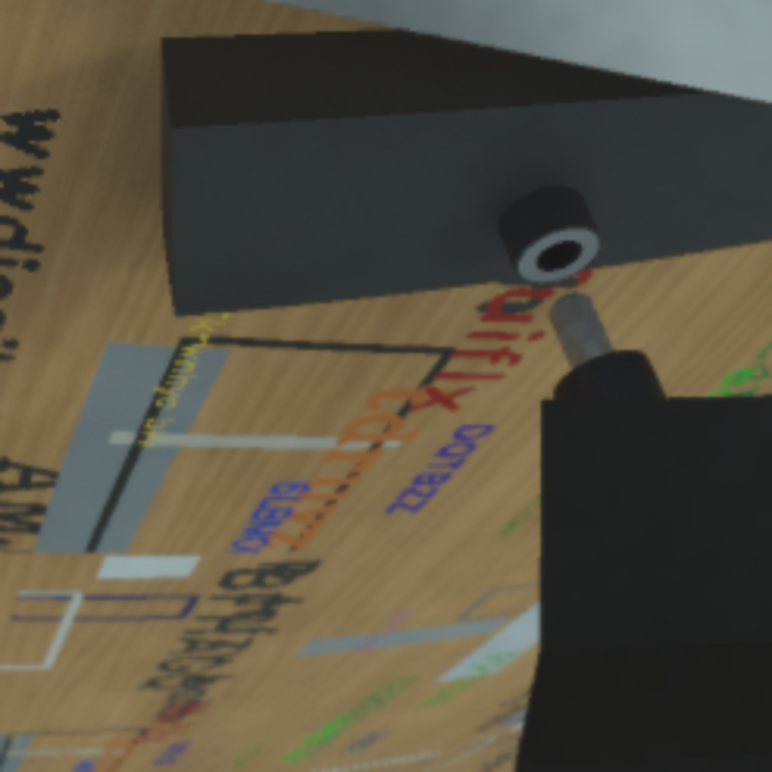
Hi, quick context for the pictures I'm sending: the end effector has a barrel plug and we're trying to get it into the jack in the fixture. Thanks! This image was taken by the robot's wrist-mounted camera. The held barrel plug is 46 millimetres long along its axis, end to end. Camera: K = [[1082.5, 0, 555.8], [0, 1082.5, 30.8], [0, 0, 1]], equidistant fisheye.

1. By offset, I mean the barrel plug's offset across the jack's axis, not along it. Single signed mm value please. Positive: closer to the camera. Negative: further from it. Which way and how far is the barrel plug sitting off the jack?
3.3
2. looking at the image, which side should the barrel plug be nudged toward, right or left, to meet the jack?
right
